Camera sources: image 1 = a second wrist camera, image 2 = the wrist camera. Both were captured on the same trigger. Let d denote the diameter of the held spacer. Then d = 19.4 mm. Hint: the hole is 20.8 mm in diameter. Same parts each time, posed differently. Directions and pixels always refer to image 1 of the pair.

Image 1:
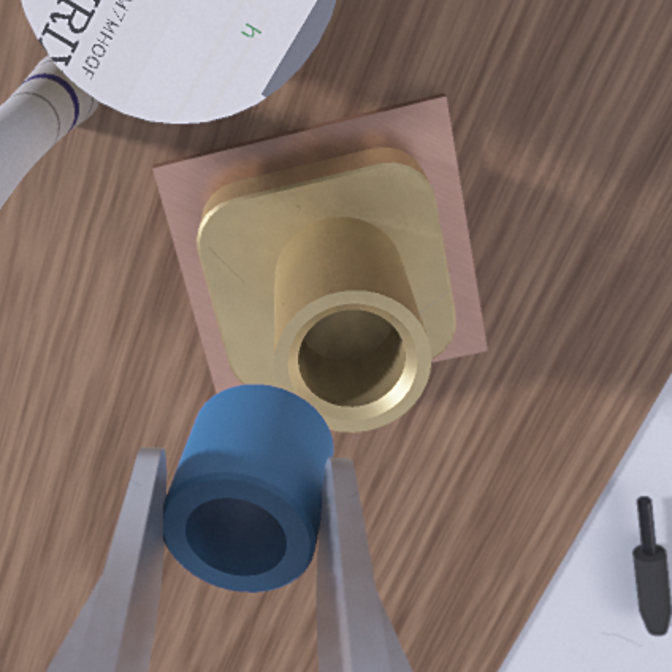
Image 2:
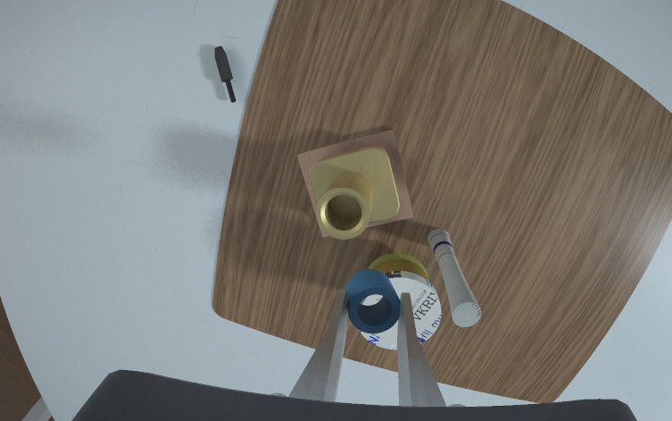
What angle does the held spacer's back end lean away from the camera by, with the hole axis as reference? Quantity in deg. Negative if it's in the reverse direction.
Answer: 8
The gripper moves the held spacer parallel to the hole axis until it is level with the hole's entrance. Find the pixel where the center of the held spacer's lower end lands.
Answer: (266,291)

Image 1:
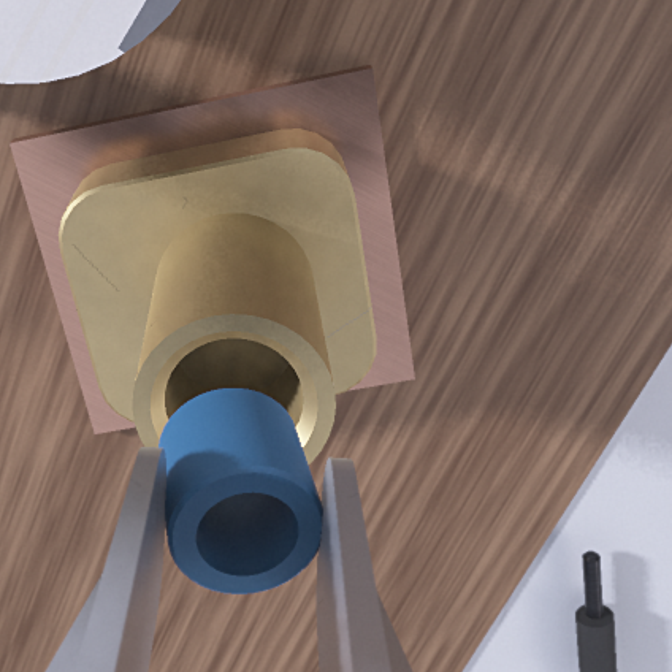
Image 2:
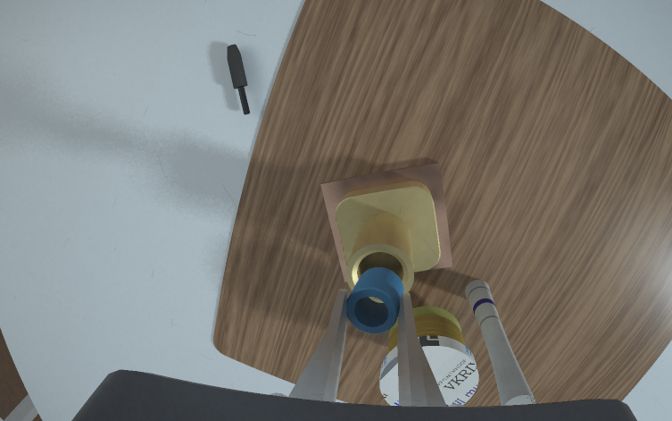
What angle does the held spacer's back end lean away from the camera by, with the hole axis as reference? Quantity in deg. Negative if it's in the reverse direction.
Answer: 3
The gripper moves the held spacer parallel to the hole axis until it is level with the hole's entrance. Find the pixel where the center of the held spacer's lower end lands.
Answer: (229,407)

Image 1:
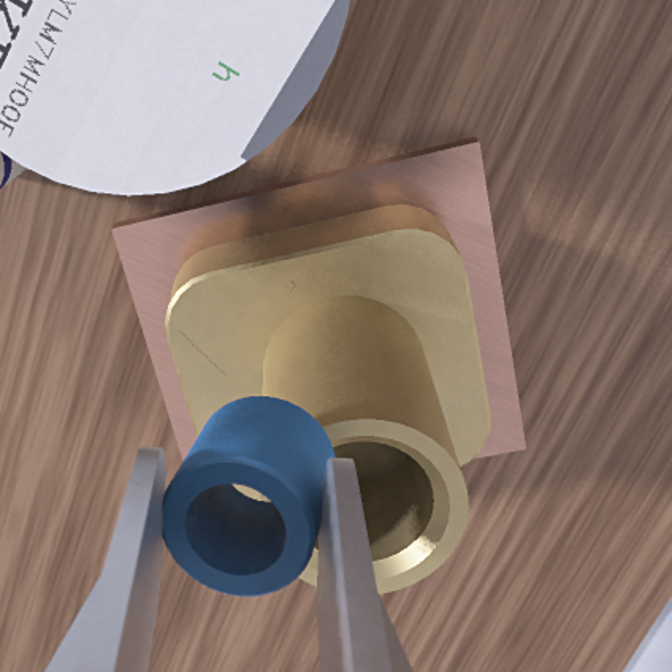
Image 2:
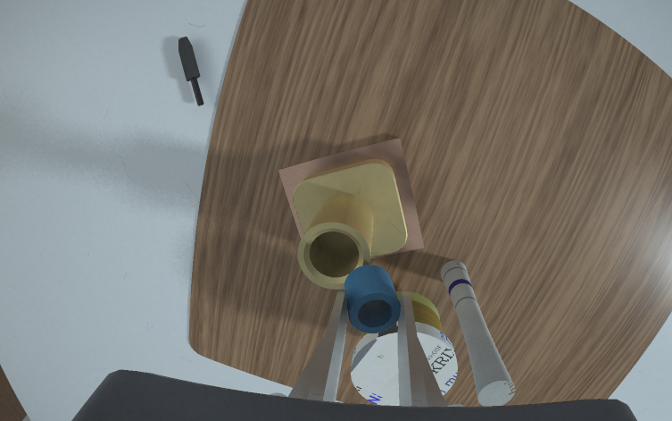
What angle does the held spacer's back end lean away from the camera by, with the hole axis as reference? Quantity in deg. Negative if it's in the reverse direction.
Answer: -5
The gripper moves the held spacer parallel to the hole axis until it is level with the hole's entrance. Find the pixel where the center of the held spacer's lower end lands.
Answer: (265,445)

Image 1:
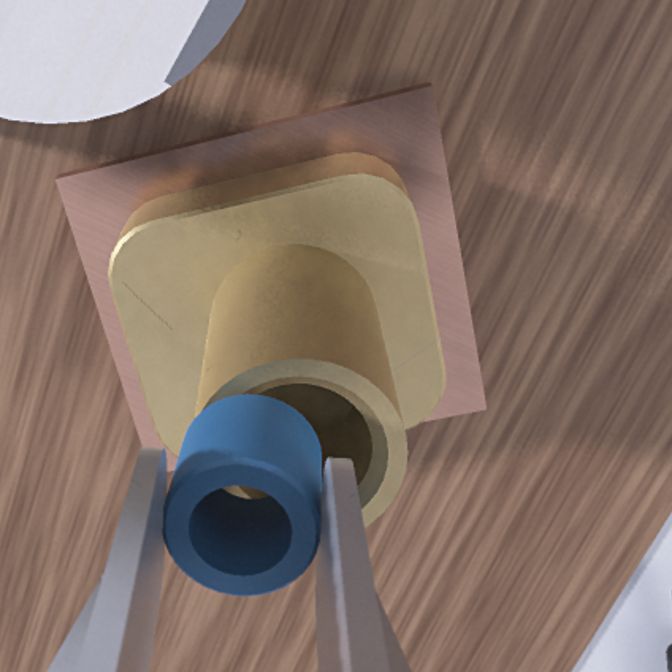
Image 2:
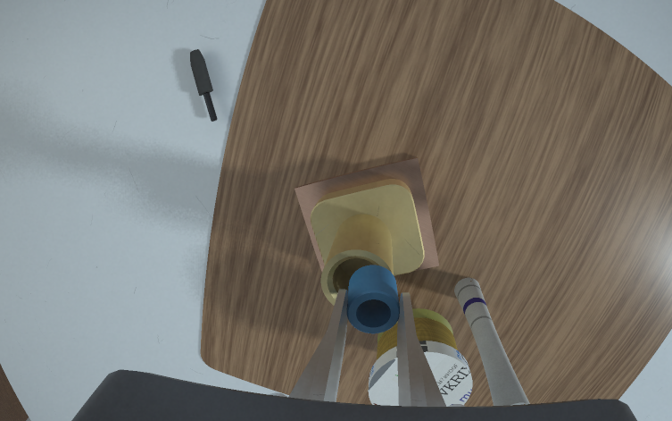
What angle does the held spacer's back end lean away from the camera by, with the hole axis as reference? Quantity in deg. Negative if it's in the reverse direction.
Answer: -3
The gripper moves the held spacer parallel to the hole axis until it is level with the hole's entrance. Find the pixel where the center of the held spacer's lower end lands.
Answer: (251,454)
